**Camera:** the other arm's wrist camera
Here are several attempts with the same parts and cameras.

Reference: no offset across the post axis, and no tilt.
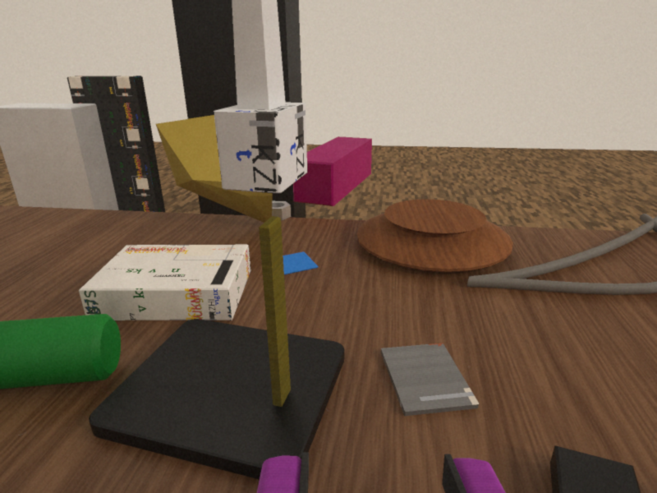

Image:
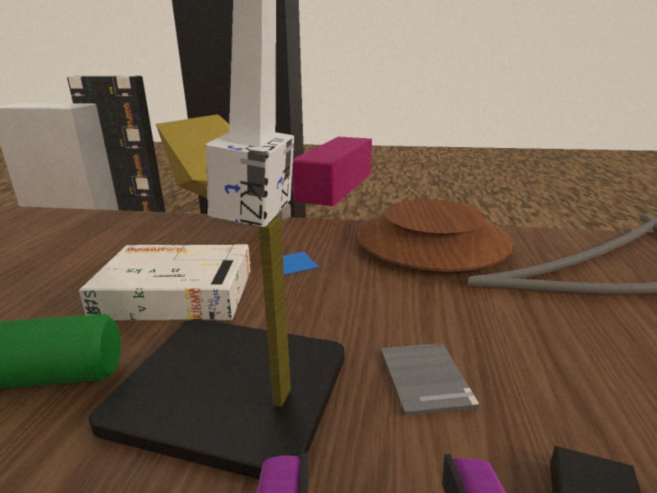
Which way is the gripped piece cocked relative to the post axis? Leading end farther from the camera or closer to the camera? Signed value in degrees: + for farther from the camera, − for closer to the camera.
5
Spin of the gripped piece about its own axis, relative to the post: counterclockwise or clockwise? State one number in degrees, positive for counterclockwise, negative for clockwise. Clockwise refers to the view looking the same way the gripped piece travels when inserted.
2
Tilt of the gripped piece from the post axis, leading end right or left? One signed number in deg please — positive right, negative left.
-5
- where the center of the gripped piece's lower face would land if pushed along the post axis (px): [252, 219]
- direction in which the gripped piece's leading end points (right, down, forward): [-0.10, 0.88, 0.47]
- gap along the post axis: 0.33 cm

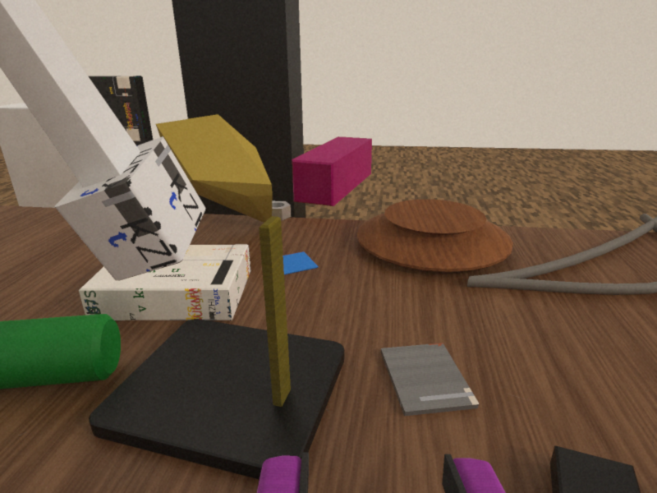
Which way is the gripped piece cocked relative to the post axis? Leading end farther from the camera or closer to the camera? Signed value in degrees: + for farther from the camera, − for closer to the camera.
6
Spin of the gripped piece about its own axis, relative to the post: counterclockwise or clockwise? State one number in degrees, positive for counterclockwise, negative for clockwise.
14
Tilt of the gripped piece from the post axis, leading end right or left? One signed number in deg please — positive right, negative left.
21
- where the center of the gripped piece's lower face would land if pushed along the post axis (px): [167, 261]
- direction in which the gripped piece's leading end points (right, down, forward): [0.33, 0.77, 0.55]
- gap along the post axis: 0.42 cm

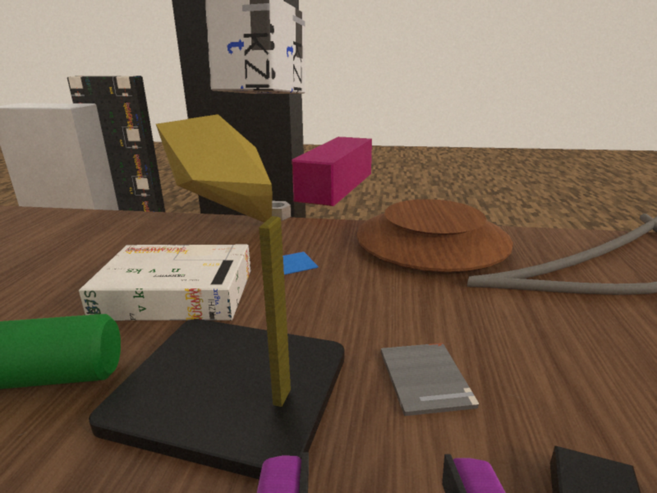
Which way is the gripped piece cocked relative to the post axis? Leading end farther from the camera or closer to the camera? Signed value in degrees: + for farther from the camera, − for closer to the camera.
-7
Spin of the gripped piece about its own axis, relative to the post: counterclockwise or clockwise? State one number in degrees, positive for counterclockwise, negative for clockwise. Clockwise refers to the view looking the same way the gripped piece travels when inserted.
-1
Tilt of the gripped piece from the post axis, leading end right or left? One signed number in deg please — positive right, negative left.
-2
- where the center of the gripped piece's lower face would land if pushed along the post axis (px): [269, 220]
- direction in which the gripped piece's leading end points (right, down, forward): [-0.01, 0.95, 0.30]
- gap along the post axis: 3.11 cm

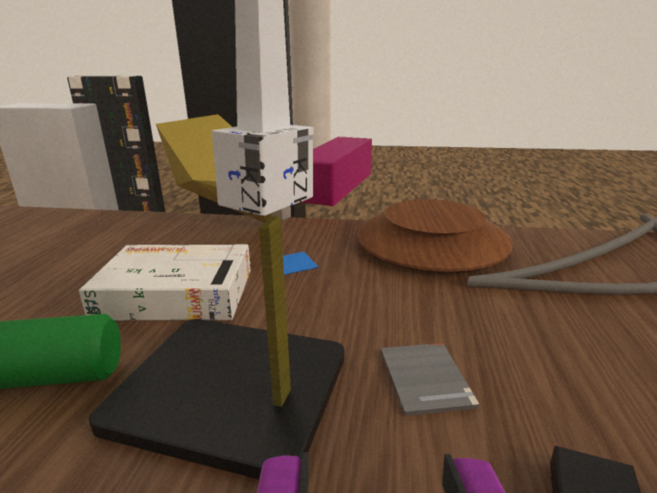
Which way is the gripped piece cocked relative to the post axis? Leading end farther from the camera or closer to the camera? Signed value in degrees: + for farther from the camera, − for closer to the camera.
-1
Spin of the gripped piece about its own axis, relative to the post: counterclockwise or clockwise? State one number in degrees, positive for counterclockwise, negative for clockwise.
-17
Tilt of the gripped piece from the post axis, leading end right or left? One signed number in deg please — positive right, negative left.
-2
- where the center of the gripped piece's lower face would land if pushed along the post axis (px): [268, 223]
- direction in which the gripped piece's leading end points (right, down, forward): [-0.02, 0.92, 0.38]
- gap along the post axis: 0.58 cm
